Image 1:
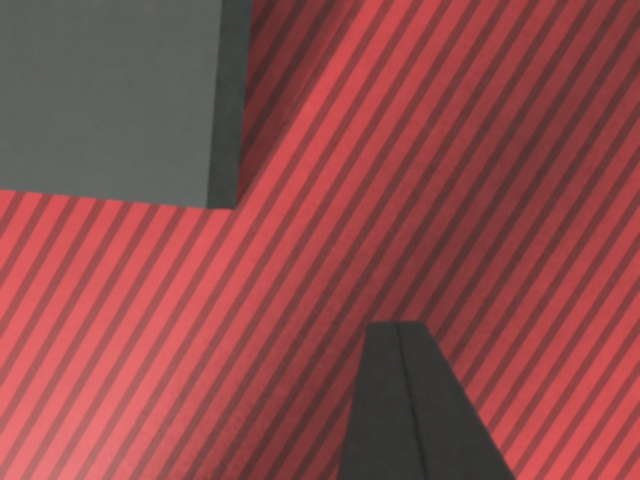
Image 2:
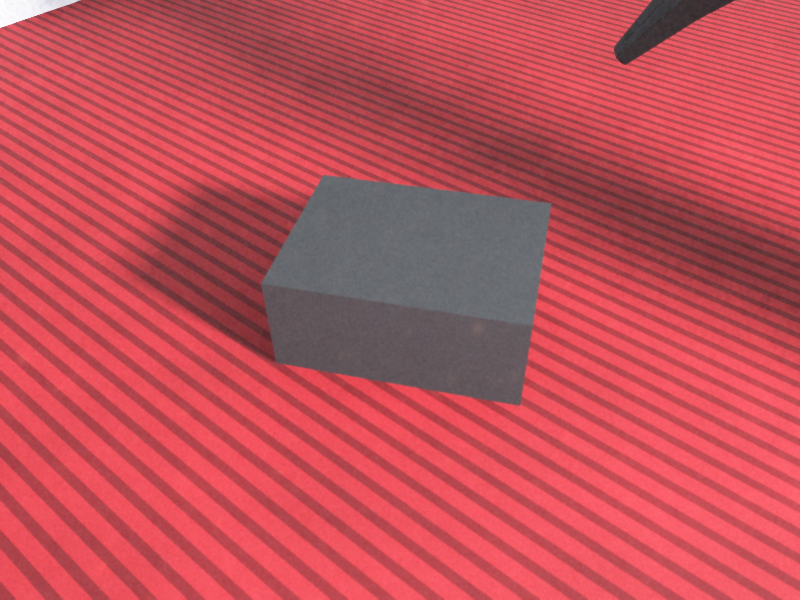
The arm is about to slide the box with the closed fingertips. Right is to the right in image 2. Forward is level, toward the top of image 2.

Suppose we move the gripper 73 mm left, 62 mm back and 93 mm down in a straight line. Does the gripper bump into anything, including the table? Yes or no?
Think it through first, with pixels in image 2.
Path of the gripper's tip: (618, 56) to (471, 279)
Height above the table: 105 mm to 12 mm
After 86 mm, a finger hits the box at (545, 202).
Answer: Yes
